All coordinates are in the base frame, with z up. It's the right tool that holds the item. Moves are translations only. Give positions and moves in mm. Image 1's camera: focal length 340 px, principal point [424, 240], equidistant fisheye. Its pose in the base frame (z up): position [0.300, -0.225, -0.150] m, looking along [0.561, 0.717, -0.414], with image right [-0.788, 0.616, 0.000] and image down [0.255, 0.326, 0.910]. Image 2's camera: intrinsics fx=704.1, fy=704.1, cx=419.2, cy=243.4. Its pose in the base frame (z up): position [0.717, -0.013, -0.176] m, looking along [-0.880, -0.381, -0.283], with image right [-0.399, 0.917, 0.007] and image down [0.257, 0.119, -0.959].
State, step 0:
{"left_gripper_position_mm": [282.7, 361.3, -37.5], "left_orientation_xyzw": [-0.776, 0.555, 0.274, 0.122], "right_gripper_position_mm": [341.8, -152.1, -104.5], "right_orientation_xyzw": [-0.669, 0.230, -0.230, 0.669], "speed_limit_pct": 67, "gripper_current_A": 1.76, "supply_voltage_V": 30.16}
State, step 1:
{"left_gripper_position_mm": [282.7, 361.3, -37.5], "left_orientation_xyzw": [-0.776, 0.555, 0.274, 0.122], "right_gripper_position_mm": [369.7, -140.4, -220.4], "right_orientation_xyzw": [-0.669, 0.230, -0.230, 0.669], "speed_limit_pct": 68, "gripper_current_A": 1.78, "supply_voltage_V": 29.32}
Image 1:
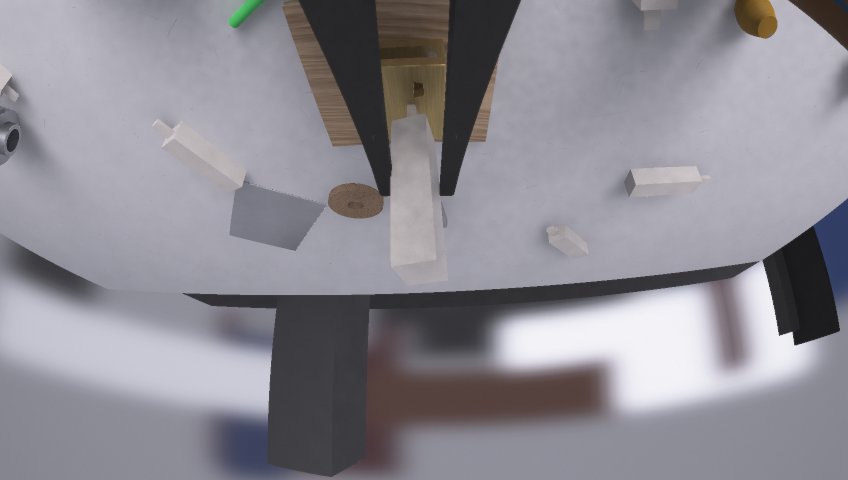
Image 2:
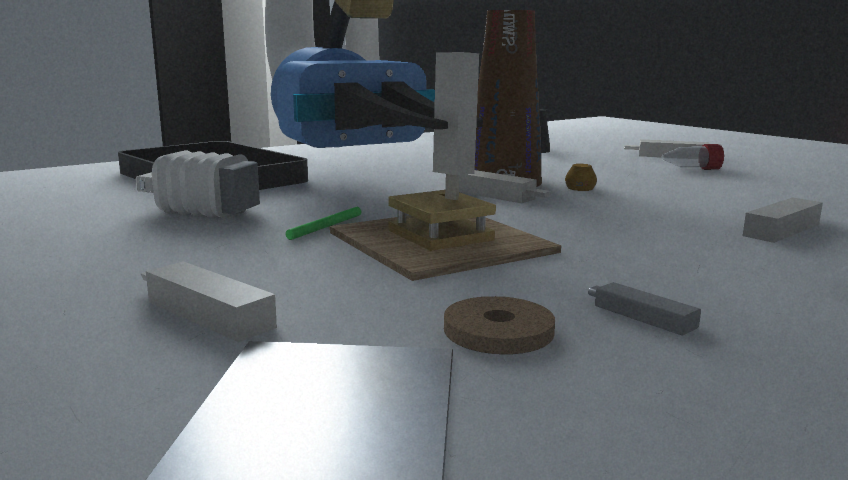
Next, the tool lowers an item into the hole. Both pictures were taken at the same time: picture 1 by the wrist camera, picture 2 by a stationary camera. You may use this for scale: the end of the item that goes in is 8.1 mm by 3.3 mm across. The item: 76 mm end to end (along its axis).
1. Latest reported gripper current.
1.78 A
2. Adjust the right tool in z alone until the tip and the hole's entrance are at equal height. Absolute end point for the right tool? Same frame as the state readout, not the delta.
[369.7, -140.4, -220.8]
